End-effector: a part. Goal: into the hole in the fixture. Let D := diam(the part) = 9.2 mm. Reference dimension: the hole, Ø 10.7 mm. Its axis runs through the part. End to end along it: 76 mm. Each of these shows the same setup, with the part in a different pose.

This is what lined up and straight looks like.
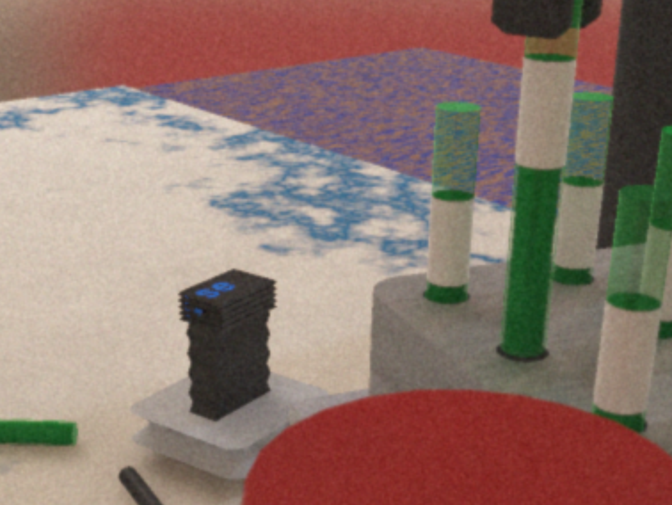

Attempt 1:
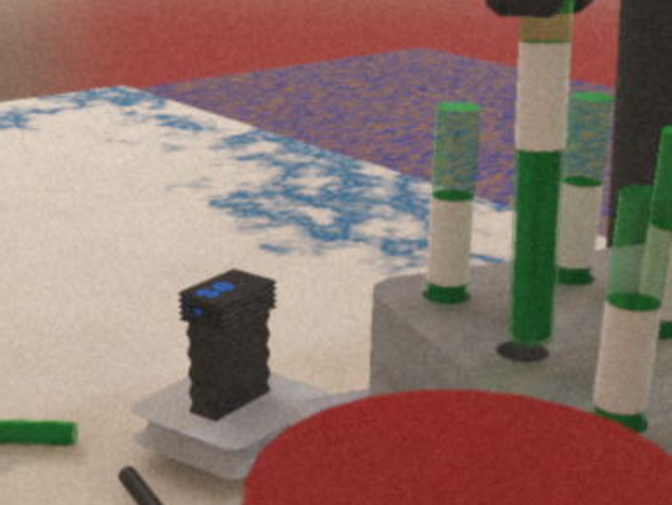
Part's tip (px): (530, 340)
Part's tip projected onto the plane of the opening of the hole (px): (529, 353)
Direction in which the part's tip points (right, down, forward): [0.01, 0.94, 0.35]

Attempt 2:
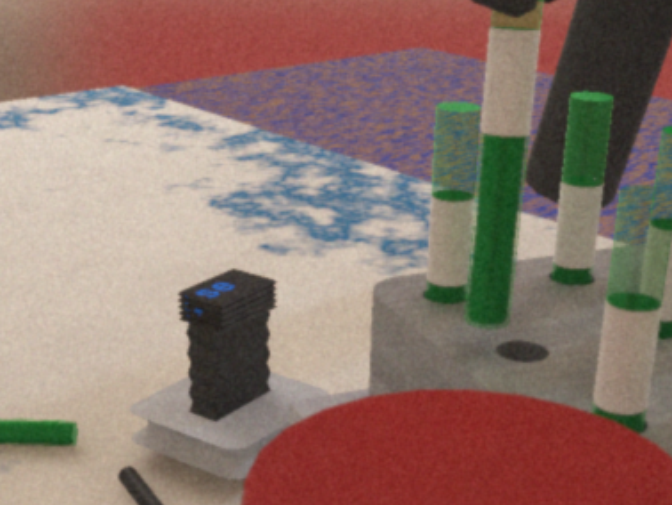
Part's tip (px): (486, 323)
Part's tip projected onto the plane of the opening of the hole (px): (485, 343)
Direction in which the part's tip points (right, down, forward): [-0.05, 0.93, 0.35]

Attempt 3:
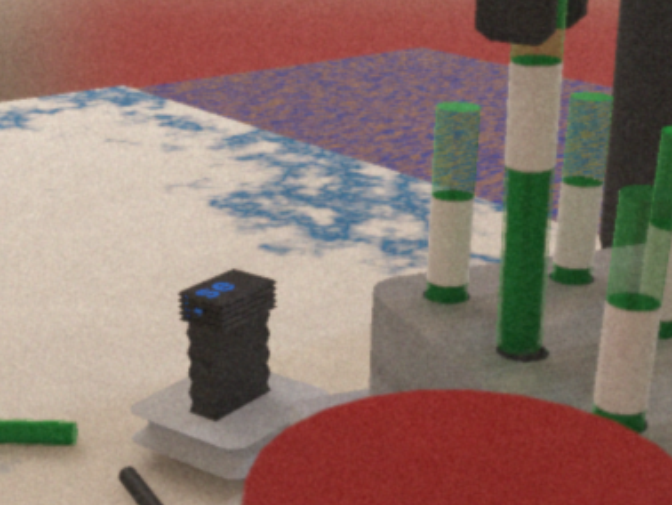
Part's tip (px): (519, 345)
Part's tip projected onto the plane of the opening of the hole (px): (518, 347)
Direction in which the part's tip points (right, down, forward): [0.02, 0.87, 0.50]

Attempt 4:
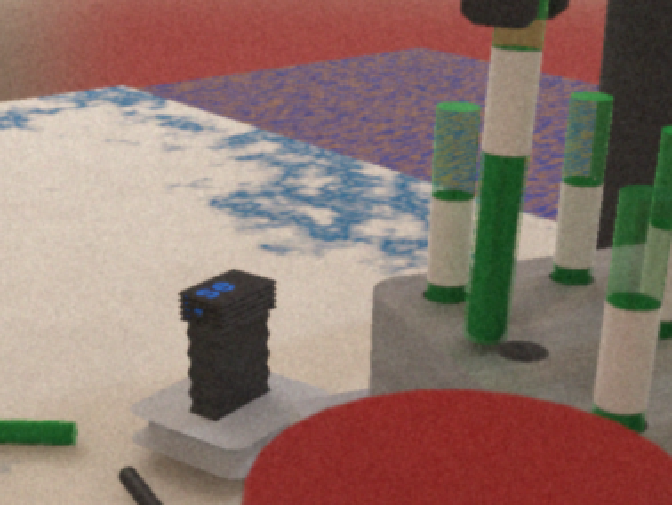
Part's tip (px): (484, 337)
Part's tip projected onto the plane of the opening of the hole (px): (484, 341)
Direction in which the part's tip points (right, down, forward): [-0.06, 0.92, 0.39]

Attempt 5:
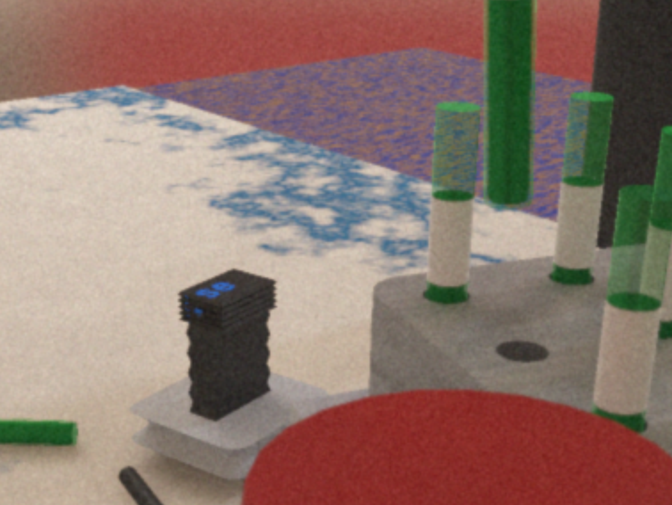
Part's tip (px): (508, 203)
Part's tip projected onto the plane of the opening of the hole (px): (496, 348)
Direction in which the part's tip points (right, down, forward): [0.04, 0.91, 0.41]
